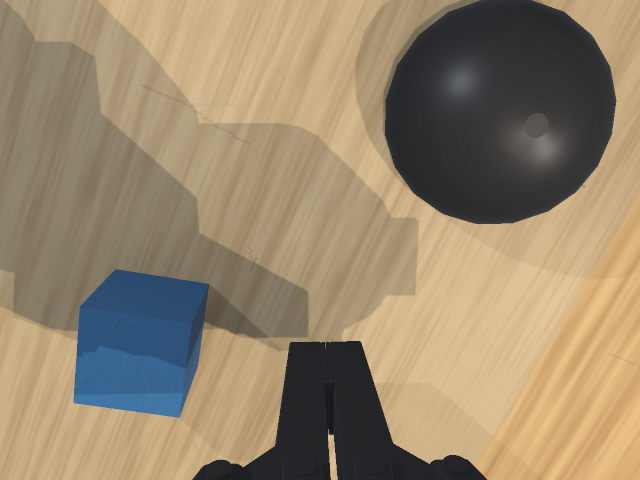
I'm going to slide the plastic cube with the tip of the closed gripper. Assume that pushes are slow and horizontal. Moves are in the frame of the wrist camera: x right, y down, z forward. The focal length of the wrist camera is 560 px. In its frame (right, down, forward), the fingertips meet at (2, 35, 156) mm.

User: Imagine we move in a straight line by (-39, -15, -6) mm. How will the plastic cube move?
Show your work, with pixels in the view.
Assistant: The push goes from (325, 365) to (181, 315).
In the view, it goes mostly left.
The center of mass is at (145, 339). Projected to the push's height, it's at (142, 345).
The push's line passes above the center of mass.
Pushing left, above the center of mass, turns it counterclockwise.
Answer: It slides, and turns counterclockwise by about 25° (seen from above).
